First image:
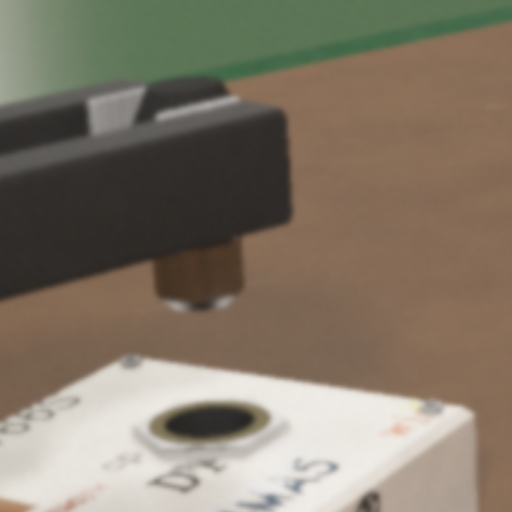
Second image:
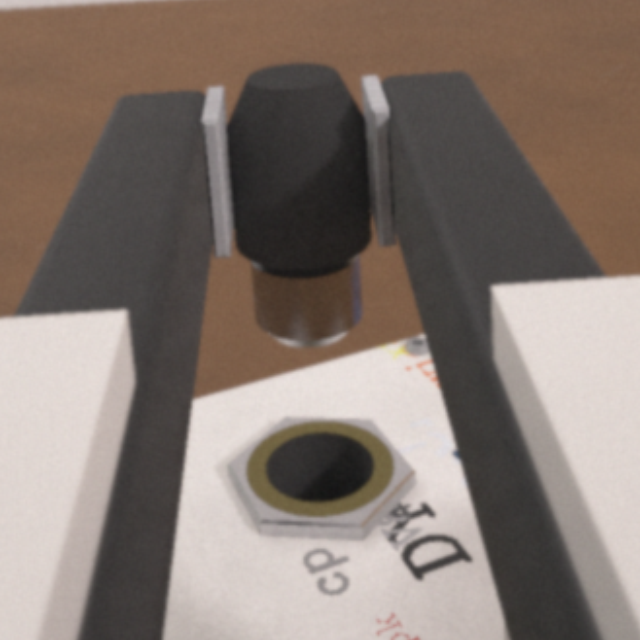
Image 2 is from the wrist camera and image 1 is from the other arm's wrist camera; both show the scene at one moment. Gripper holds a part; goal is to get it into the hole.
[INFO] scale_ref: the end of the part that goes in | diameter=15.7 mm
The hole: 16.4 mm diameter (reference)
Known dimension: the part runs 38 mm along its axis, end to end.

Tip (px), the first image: (200, 301)
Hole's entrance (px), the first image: (209, 422)
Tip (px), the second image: (309, 327)
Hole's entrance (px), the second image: (319, 465)
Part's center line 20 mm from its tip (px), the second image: (300, 198)
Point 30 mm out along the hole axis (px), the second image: (306, 280)
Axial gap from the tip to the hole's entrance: 23 mm
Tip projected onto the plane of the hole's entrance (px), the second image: (319, 464)
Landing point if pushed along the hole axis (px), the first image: (210, 421)
